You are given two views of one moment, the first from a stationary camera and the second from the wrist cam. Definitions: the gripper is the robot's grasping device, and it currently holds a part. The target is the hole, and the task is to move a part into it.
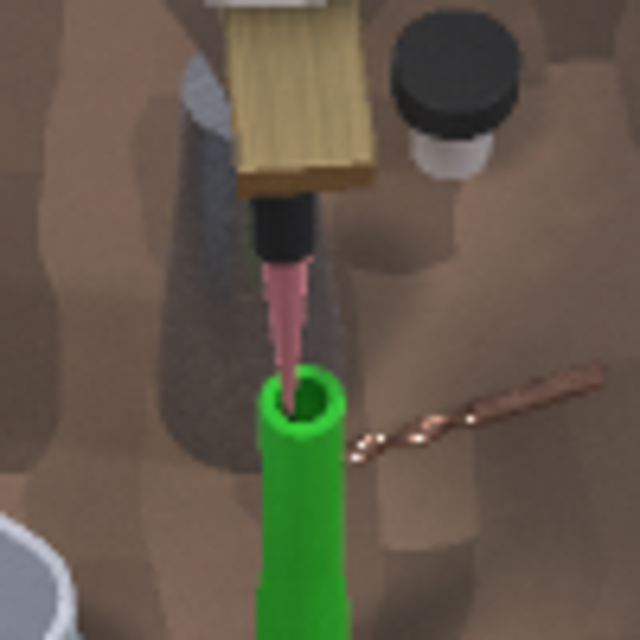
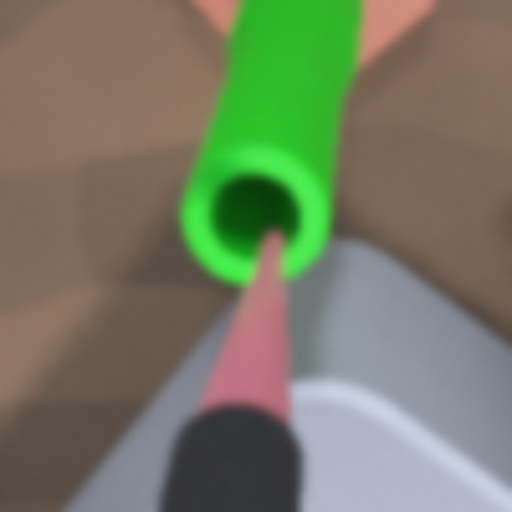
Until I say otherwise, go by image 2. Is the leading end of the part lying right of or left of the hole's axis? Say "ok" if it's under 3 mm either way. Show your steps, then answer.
Tip at (274, 240), hole at (255, 217)
Gap along the axis ≈ 0.2 mm
Pushed straight in, it lands at (274, 240)
Its miss has a component of 23.5 px right
Scale that way ≈ 10.82 px/mm
Offset = 23.5 / 10.82 = 2.2 mm
So: ok

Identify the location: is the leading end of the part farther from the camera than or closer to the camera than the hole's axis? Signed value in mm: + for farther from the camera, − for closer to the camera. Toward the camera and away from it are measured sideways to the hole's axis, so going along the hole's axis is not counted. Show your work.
Image 2: tip at (274, 240), hole at (255, 217)
Image 1: tip at (288, 409), hole at (302, 399)
Let g be the gap along the axis, d the offset away from image 2's camera, and s the offset to the right in image 2
s ≈ 2.2 mm
In image 2 it looks 1.7 mm out along the axis: 0.3 g + 0.95 d - 0.02 s = 1.7
In image 1 it looks -1.5 mm out along the axis: 0.51 g + 0.15 d - 0.85 s = -1.5
Solving: g = 0.2 mm, d = 1.8 mm
So: 1.8

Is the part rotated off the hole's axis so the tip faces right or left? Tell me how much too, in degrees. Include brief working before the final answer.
Tip at (274, 240)
50 mm back along its center line: (236, 469)
If it were straight, that would be at (232, 462)
The difference has a component of 5.3 px right
At about 14.58 px/mm, that's 5.3 / 14.58 = 0.4 mm
Its rear end leans asin(0.4 / 50) = 0° that way
So: 0°

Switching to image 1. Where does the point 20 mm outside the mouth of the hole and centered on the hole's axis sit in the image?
(302, 333)

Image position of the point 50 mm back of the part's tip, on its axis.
(284, 236)

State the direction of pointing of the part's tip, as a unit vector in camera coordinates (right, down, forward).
[0.02, 0.45, 0.89]

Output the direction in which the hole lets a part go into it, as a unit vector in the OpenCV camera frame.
[0.01, 0.45, 0.89]

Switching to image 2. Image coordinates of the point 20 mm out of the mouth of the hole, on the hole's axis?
(239, 288)

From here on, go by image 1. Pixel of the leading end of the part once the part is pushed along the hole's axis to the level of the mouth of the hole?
(288, 409)
